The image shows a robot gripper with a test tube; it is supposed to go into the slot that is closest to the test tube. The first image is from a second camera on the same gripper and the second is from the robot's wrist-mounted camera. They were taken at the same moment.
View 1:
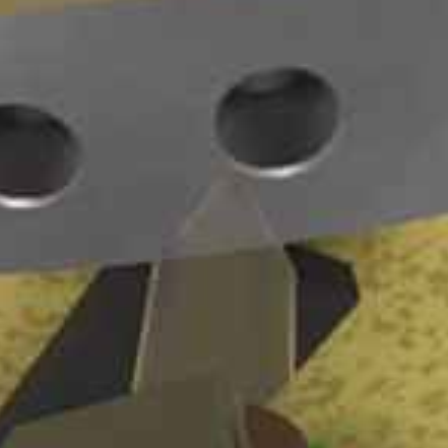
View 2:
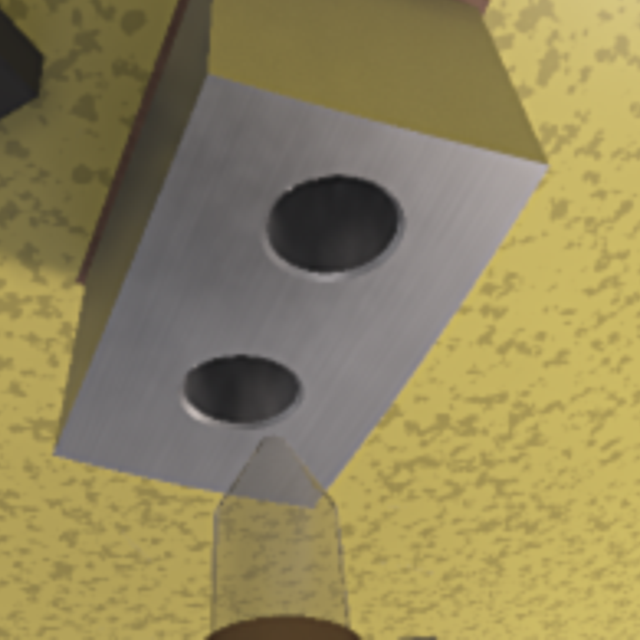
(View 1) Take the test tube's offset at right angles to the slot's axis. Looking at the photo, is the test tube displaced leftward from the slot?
Yes

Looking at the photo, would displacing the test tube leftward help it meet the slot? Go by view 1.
No

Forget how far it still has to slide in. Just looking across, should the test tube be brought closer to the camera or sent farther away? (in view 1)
farther away

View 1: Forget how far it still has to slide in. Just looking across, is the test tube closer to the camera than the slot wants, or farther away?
closer

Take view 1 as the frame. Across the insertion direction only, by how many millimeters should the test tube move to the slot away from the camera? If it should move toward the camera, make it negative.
+2 mm

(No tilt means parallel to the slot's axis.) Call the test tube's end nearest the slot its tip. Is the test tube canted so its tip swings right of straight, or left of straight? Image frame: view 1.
Right

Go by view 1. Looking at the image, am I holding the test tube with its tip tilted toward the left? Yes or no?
No

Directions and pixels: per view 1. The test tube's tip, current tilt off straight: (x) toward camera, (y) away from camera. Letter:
x

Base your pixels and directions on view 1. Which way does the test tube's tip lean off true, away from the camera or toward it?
Toward

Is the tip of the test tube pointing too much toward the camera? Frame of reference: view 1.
Yes
